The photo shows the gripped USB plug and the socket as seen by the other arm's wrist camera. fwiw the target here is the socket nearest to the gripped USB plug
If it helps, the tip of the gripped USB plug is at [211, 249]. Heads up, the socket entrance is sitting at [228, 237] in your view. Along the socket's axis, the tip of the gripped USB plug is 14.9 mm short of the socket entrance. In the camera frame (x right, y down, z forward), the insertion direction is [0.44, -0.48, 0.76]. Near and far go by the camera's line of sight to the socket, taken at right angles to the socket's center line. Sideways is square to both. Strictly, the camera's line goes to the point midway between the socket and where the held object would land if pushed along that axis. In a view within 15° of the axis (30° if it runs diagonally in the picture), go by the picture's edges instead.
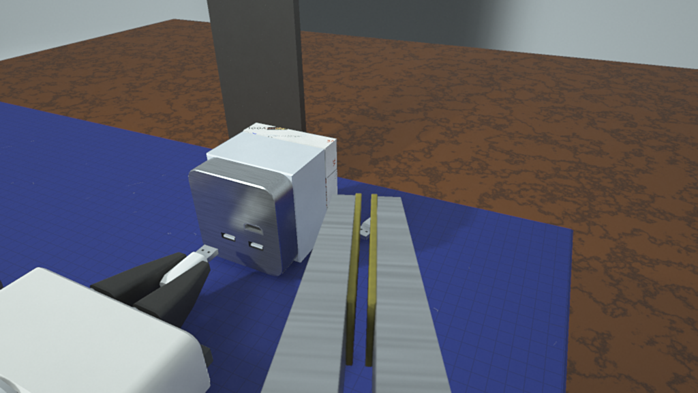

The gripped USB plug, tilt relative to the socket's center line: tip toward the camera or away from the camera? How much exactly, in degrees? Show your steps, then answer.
If it were straight, the gripped USB plug would be seen about 57° from end-on
It's seen about 57° from end-on
Its back end leans 57 - 57 = 0°
So: 0°

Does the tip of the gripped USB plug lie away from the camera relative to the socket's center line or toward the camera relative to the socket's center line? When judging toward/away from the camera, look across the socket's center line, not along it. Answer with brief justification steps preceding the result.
Tip at [211, 249], socket at [228, 237]
Gap along the axis ≈ 14.9 mm
Pushed straight in, it lands at [225, 237]
Its miss has a component of 2.6 px away from the camera
Scale that way ≈ 0.81 px/mm
Offset = 2.6 / 0.81 = 3.2 mm
So: away

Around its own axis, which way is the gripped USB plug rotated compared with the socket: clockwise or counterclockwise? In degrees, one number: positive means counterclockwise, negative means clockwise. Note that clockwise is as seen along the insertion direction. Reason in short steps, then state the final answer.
Across its tip, its midline runs from [205, 246] to [218, 251]
Matched to the socket, that would run from [205, 246] to [218, 251]
So it's rolled about 0°
So: 0

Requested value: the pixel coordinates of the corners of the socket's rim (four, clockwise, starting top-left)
[220, 231], [234, 236], [235, 242], [221, 237]

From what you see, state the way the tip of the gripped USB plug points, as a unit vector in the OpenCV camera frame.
[0.44, -0.48, 0.76]
